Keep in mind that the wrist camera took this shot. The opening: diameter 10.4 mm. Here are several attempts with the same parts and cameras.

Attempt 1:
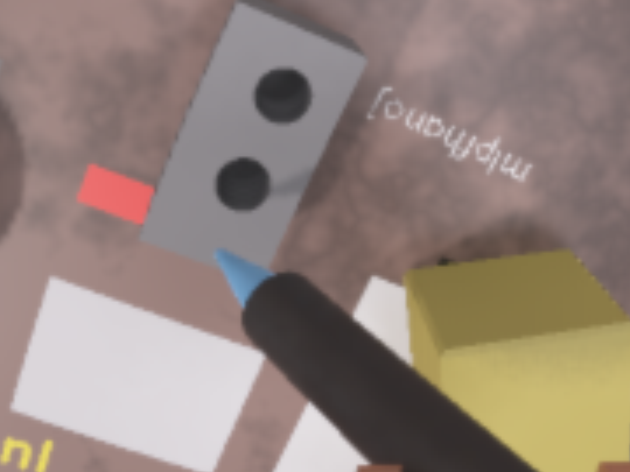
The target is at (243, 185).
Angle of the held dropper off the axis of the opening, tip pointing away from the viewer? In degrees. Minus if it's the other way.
-2
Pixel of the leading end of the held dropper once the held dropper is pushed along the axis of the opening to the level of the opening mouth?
(221, 223)
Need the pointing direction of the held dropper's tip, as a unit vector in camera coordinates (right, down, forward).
[-0.60, -0.46, 0.65]

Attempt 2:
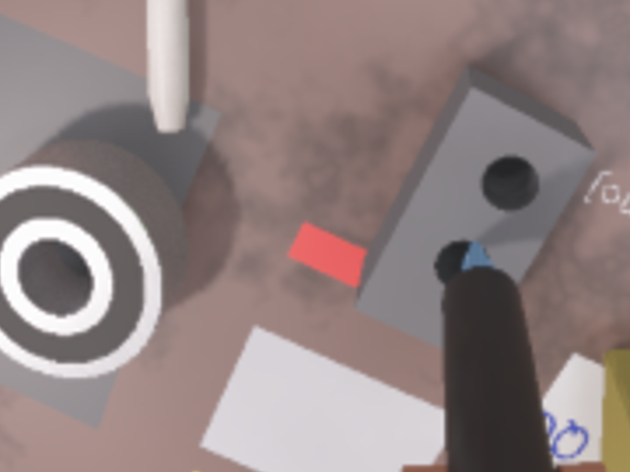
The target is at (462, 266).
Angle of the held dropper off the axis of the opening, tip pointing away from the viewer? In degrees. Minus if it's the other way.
-2
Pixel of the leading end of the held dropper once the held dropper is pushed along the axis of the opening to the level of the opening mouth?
(475, 245)
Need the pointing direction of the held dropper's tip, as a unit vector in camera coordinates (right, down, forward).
[-0.01, -0.50, 0.87]

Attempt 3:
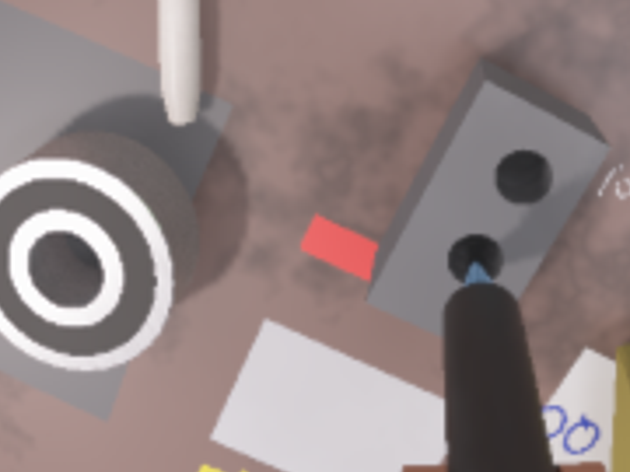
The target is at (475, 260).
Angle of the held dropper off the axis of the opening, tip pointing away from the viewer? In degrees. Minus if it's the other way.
2
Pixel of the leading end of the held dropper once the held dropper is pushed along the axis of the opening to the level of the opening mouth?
(475, 267)
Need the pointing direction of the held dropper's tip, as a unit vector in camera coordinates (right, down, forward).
[-0.01, -0.44, 0.90]

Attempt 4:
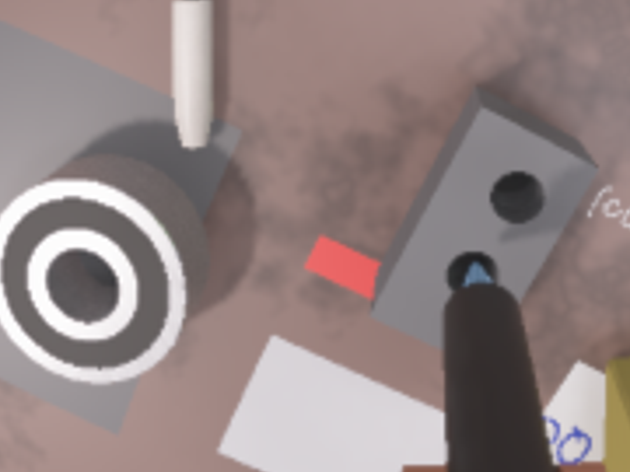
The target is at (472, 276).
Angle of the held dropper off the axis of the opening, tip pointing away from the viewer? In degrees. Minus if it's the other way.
0
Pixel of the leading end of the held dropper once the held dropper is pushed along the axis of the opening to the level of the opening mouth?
(473, 252)
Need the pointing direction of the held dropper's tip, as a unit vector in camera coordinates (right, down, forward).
[-0.01, -0.44, 0.90]

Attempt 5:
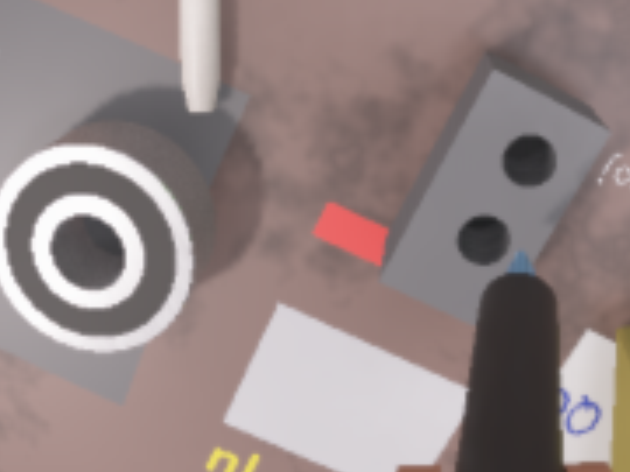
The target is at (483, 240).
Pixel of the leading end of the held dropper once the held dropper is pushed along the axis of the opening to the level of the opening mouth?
(516, 236)
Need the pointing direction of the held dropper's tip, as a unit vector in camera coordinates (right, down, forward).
[0.10, -0.47, 0.87]

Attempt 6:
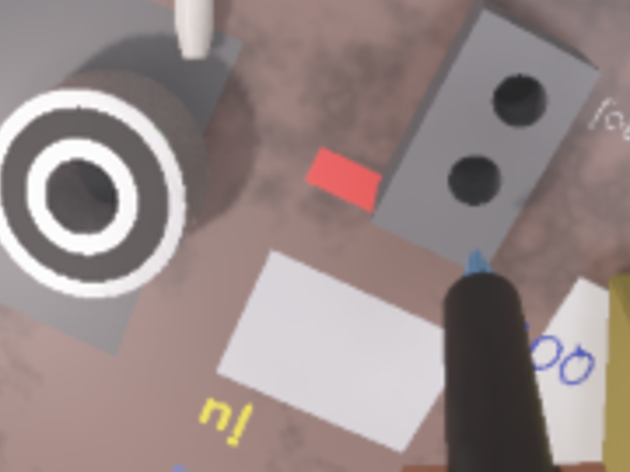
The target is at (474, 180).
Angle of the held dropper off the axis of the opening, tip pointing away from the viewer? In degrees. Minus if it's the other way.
0
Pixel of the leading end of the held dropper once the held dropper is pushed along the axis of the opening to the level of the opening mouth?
(472, 226)
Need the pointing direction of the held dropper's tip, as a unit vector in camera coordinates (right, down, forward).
[-0.01, -0.48, 0.88]

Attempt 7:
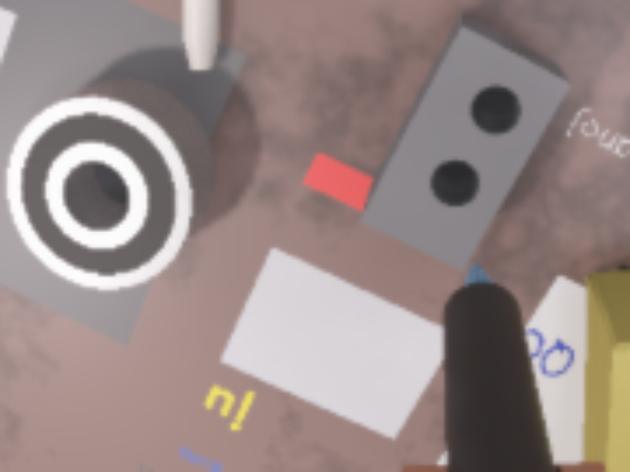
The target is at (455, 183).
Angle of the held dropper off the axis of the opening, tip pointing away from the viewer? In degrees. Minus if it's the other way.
2
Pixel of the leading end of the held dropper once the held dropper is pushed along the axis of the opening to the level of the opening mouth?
(472, 216)
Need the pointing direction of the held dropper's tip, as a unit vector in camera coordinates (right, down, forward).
[-0.01, -0.44, 0.90]

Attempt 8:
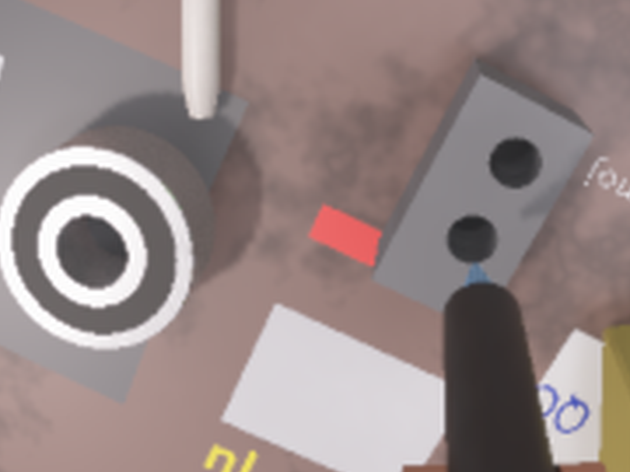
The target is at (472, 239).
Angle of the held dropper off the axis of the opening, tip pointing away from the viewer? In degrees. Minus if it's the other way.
0
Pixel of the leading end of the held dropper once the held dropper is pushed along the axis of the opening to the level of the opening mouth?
(472, 239)
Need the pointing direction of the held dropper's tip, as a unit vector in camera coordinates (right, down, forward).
[-0.01, -0.44, 0.90]
